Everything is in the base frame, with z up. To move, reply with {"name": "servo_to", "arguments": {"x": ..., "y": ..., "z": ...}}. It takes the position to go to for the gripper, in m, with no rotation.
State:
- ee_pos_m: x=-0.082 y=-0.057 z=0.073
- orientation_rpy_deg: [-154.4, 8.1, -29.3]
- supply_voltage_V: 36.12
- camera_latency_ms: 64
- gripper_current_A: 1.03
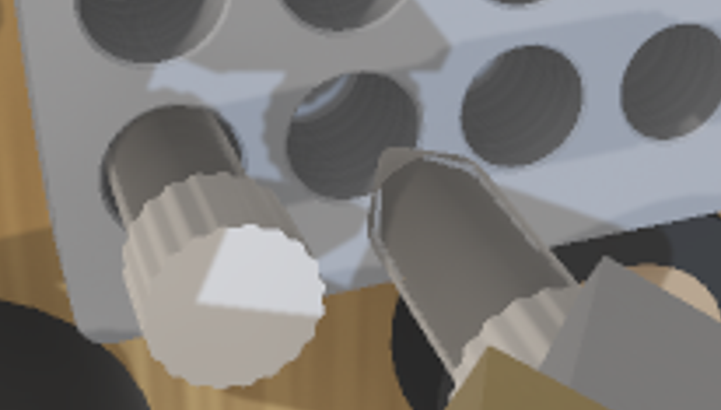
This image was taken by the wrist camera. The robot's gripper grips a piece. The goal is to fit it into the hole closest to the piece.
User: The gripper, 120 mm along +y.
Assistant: {"name": "servo_to", "arguments": {"x": -0.082, "y": 0.063, "z": 0.073}}
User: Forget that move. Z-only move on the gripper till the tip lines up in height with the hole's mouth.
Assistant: {"name": "servo_to", "arguments": {"x": -0.082, "y": -0.057, "z": 0.066}}
